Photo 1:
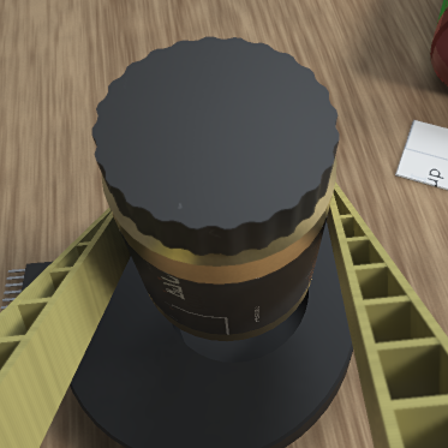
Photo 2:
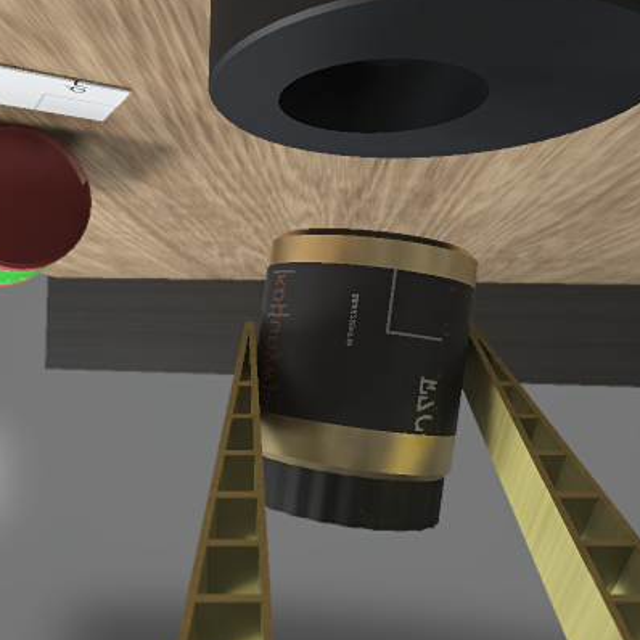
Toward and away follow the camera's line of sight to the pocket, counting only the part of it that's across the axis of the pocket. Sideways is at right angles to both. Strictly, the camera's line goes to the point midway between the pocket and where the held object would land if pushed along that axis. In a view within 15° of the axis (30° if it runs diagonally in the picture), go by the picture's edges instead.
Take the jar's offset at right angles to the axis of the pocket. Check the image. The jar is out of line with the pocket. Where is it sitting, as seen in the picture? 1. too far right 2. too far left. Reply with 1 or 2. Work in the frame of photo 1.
1

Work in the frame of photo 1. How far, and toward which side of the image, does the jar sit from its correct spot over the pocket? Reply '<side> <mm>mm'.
right 0.7mm

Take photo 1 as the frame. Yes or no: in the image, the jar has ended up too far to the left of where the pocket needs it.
No

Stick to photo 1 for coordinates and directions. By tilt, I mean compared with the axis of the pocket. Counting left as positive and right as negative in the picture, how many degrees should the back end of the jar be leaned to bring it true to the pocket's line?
6°

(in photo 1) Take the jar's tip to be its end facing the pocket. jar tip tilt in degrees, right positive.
-6

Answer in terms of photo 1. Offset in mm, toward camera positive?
6.0 mm
